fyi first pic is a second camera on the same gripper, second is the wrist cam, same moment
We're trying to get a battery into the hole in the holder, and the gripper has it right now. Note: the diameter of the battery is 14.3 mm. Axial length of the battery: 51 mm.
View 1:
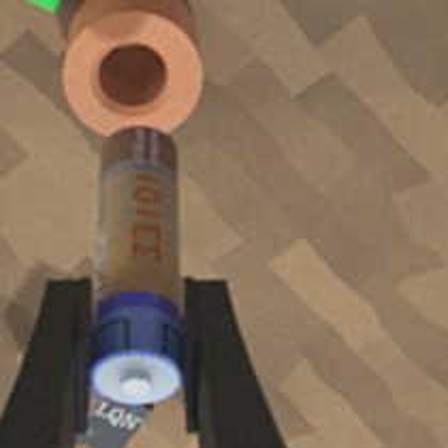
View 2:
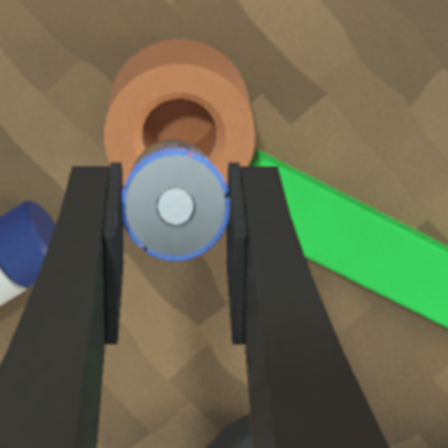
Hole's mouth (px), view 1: [132, 78]
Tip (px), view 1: [139, 152]
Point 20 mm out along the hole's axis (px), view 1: [132, 119]
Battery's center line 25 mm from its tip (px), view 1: [138, 255]
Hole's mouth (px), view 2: [179, 137]
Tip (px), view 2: [172, 181]
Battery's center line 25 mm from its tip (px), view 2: [173, 191]
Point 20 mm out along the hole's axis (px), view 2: [180, 173]
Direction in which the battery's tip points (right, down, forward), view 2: [-0.01, 0.05, 1.00]
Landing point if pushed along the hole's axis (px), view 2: [172, 126]
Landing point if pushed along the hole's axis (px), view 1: [139, 88]

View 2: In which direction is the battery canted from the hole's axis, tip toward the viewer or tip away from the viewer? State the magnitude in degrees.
17 deg away

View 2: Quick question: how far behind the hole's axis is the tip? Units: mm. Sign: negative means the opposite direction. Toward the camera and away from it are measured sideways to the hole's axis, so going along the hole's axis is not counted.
-2.2

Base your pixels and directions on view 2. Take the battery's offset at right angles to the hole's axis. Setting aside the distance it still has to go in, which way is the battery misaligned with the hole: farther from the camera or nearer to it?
Nearer

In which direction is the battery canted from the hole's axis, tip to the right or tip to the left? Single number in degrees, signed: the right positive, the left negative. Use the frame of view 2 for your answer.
-1

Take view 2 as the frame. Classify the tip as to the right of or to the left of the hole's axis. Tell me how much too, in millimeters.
1.4 mm left

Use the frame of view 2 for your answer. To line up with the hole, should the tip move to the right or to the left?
Right
